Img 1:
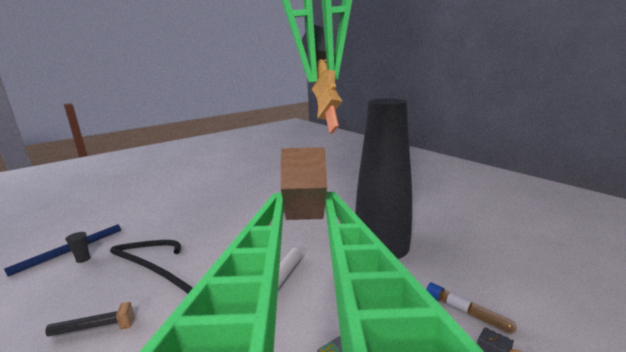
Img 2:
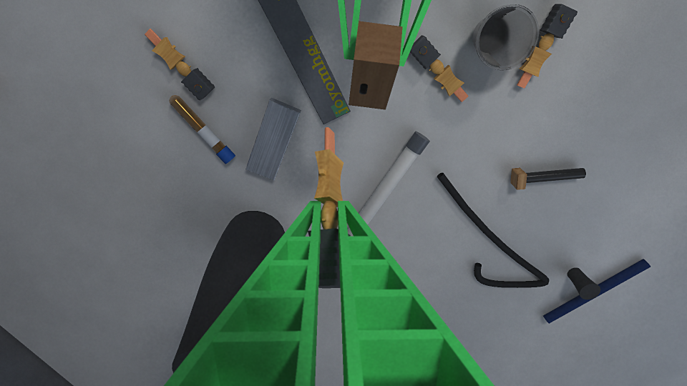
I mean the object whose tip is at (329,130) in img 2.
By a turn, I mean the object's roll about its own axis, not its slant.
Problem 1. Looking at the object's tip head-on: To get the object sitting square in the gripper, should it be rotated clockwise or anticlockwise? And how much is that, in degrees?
23.2° anticlockwise
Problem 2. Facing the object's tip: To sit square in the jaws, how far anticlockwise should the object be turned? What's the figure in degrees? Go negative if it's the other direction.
23.2
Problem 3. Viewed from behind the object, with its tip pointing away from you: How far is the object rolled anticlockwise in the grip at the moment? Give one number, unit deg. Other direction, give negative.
23.2
